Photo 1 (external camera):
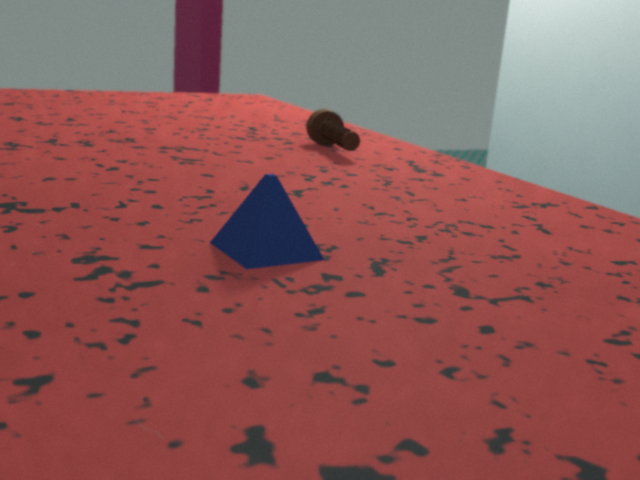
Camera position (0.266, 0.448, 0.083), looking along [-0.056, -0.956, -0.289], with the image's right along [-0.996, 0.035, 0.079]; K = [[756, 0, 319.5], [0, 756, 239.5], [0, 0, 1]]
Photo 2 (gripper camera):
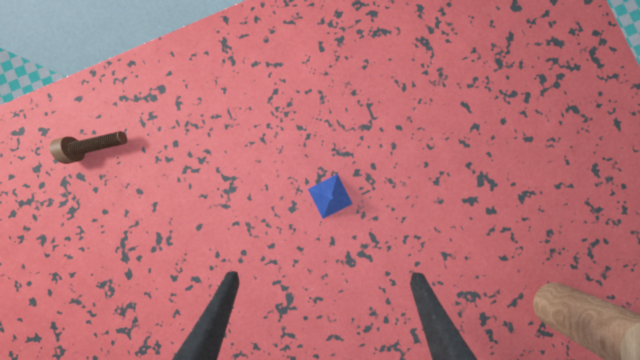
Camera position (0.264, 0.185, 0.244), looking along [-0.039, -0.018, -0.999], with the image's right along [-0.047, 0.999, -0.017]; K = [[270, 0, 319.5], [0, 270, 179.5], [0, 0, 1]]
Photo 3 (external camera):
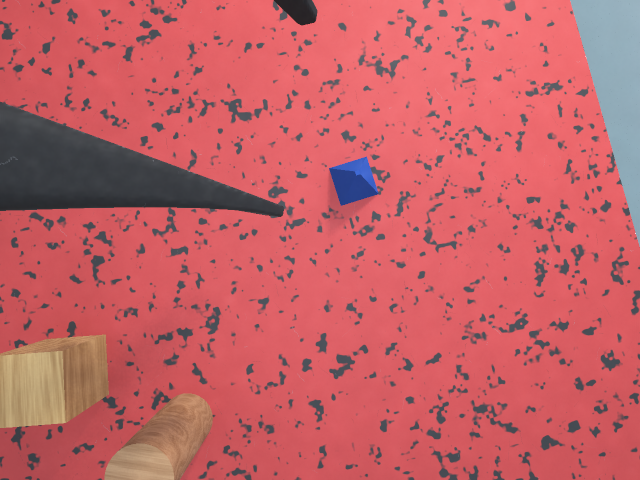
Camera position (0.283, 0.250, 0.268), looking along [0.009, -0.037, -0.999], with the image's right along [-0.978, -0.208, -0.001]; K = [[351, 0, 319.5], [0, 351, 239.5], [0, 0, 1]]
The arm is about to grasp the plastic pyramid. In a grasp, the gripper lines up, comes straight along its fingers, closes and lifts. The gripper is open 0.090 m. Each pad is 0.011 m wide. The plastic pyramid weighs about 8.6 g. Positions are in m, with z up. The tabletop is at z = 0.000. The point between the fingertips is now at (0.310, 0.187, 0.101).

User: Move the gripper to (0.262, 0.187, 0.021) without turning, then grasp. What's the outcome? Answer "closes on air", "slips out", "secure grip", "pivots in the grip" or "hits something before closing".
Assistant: slips out

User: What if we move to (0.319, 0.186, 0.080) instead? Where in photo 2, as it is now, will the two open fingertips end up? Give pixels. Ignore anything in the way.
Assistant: (247, 281) and (397, 282)

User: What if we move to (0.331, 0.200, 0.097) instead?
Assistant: (263, 315) and (431, 317)

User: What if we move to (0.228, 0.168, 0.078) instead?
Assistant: (226, 130) and (372, 130)

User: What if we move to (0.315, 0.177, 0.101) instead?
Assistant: (219, 285) and (390, 286)

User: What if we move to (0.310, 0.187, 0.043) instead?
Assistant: (263, 252) and (385, 252)

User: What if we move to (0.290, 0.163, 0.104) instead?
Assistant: (192, 237) and (366, 238)

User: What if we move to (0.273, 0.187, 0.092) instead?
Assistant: (247, 206) and (408, 206)
